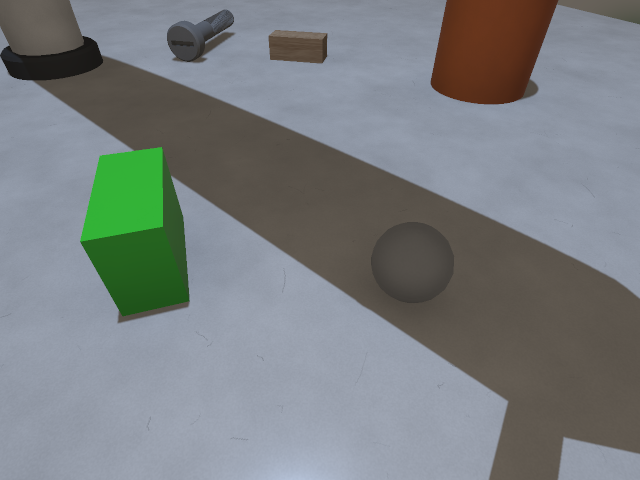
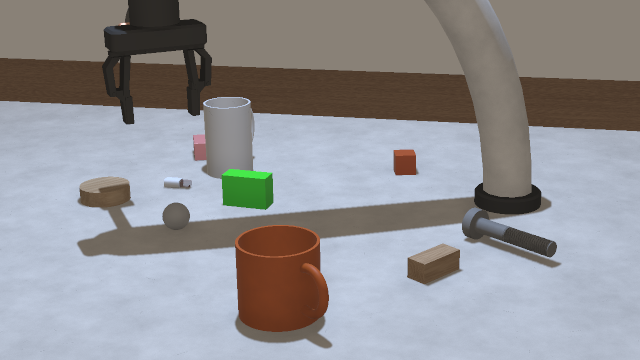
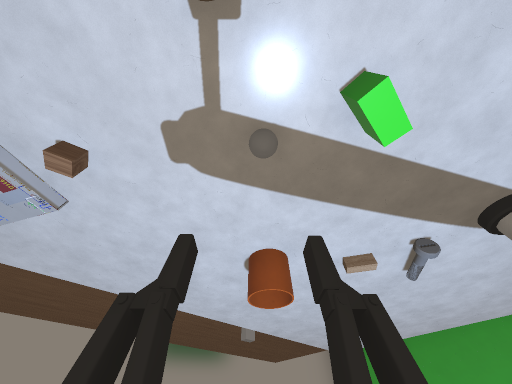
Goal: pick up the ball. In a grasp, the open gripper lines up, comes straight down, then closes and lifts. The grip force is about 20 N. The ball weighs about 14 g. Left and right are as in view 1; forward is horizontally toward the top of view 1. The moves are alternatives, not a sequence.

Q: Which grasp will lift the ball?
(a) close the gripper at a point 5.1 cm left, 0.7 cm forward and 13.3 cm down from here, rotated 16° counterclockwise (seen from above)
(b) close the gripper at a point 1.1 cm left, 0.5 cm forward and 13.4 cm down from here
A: (b)
